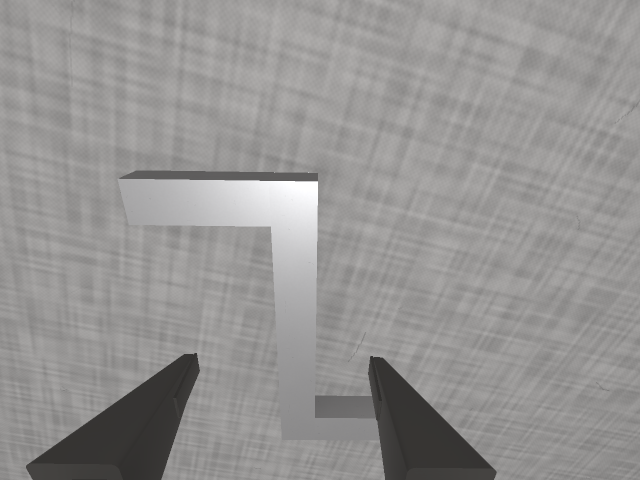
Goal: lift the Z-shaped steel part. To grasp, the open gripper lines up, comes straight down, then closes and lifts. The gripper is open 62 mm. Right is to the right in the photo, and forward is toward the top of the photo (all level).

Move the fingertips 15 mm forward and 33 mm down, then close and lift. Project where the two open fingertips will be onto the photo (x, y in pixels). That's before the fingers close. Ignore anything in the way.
(219, 277) and (361, 280)

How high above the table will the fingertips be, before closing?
8 mm

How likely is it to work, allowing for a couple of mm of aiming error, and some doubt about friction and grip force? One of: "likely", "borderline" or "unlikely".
likely

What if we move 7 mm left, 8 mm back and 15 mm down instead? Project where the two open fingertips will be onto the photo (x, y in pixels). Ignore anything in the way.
(196, 349) and (346, 351)

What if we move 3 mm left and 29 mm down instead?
(213, 312) and (352, 315)

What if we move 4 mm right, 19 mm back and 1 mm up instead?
(216, 401) and (376, 403)

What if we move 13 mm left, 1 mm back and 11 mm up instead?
(149, 389) and (334, 392)
